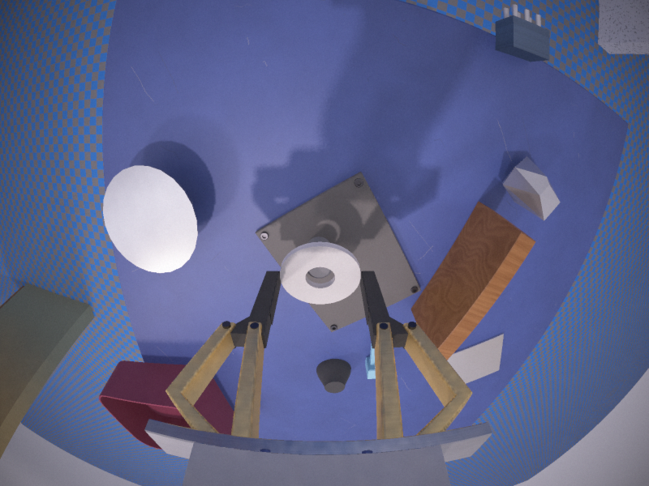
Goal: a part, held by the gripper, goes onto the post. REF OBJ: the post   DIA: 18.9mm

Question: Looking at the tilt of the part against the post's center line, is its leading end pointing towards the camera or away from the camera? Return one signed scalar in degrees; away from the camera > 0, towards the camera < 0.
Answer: -12
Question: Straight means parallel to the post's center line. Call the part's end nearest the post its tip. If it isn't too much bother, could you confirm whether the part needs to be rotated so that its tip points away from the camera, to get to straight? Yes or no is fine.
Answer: Yes
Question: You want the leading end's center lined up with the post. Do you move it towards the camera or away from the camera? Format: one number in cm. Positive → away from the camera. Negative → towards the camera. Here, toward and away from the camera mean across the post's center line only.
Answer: 0.0
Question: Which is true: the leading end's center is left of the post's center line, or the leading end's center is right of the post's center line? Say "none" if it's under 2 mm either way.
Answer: none
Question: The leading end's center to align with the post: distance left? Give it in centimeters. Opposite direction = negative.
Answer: +0.1
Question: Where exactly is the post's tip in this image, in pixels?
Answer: (319, 268)
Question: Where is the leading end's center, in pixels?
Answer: (320, 273)
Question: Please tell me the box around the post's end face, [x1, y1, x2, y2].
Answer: [308, 259, 329, 277]
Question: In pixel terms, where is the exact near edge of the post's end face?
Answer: (319, 259)
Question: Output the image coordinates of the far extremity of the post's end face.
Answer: (319, 277)
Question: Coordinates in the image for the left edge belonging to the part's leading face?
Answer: (280, 273)
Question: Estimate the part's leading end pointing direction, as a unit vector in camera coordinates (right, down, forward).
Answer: [-0.01, -0.61, 0.79]
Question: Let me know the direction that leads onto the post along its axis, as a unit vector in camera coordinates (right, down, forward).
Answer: [-0.02, -0.44, 0.90]
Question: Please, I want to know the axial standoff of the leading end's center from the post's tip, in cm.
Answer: 0.6 cm
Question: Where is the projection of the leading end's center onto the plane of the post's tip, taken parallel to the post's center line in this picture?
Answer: (320, 268)
